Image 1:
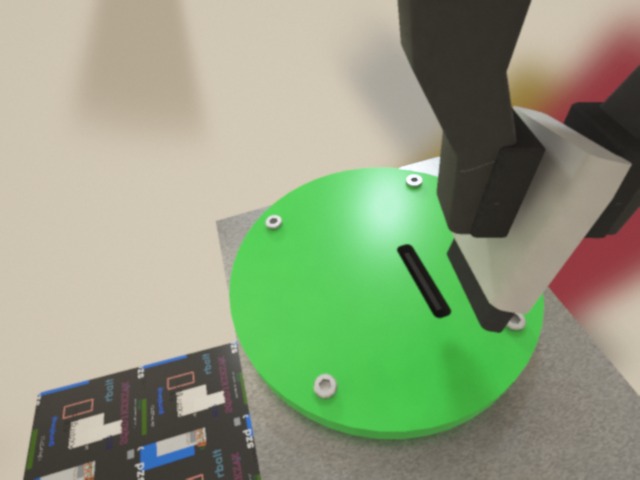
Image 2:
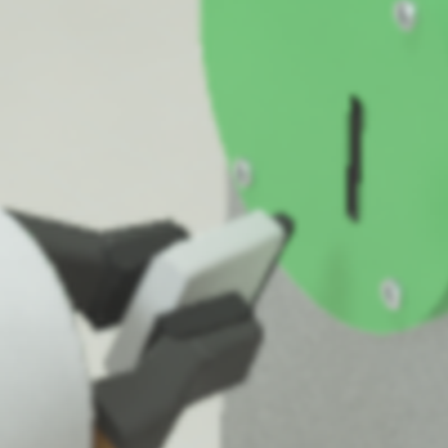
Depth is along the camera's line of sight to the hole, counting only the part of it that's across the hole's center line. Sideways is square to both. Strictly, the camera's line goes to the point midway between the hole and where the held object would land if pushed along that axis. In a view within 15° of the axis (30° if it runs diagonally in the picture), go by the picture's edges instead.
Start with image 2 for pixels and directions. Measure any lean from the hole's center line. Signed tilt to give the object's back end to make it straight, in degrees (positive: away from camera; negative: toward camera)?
+24°

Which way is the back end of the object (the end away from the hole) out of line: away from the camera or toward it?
Toward it

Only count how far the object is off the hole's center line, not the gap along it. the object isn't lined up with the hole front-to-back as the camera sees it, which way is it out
back, away from the camera

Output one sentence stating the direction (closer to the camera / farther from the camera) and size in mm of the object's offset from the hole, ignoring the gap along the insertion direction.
The object is 10.6 mm farther from the camera.

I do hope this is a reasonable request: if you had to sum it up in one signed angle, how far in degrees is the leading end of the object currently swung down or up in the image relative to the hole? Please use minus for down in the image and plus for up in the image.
+4°

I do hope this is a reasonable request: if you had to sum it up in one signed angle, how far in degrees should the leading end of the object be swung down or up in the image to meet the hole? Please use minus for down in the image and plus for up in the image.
-4°

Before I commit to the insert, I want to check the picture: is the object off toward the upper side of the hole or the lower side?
It's off toward the lower side in the picture.

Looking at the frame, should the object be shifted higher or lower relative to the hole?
Higher

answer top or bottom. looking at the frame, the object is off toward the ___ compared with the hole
bottom

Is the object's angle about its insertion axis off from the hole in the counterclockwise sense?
No.
